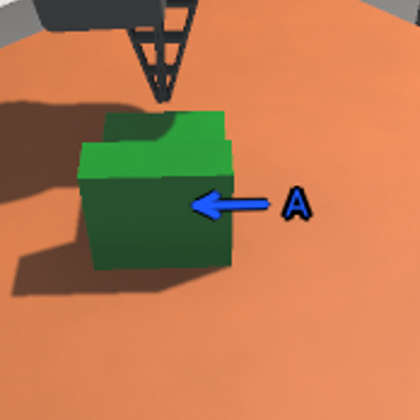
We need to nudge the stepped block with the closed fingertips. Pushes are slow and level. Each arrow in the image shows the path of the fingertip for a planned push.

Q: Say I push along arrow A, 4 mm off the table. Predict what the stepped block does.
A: It slides along with almost no turn.
